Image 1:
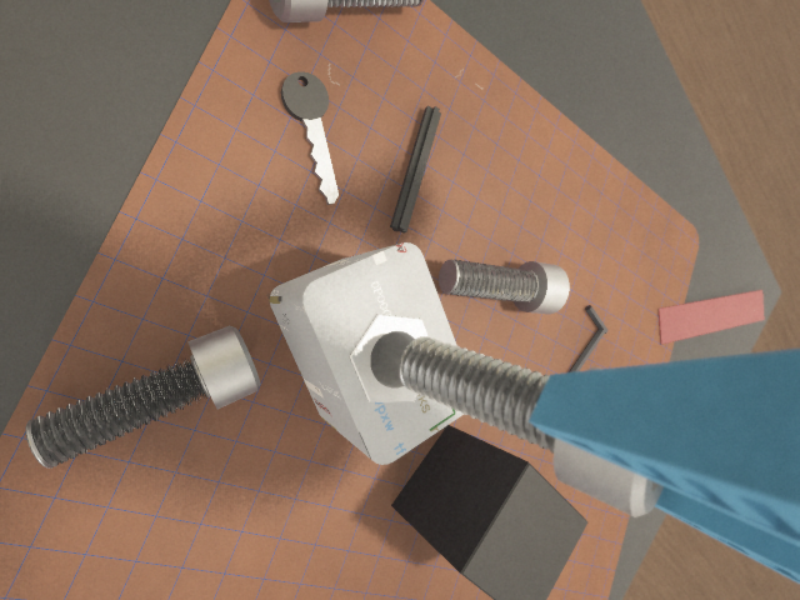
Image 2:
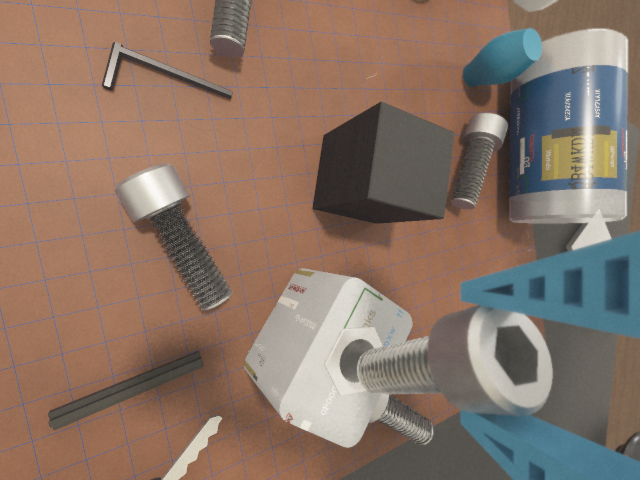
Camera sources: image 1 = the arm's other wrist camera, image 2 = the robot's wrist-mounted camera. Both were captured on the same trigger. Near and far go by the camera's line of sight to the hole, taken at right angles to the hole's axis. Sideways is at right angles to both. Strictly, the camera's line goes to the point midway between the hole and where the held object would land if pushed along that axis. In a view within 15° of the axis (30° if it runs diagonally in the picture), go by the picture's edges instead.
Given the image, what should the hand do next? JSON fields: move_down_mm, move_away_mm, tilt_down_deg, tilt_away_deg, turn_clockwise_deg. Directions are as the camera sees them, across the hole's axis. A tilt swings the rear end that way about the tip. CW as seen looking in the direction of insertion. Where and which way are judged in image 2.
{"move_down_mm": -0.4, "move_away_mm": 0.6, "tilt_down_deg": 18, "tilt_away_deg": 14, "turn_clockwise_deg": 0}

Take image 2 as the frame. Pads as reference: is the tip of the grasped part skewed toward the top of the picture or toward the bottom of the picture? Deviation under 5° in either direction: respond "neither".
Down
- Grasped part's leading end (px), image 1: [417, 362]
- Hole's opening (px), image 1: [396, 359]
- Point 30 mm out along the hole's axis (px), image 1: [451, 374]
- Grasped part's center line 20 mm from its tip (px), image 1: [476, 384]
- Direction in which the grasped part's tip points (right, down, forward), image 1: [-0.71, -0.18, 0.68]
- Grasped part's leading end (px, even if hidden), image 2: [374, 371]
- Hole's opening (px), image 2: [358, 360]
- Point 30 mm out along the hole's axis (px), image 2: [408, 389]
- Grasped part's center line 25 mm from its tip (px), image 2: [415, 366]
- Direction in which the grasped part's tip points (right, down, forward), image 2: [-0.39, 0.38, 0.84]
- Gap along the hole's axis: 12.1 mm
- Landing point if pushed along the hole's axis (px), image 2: [356, 361]
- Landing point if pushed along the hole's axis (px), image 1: [397, 357]
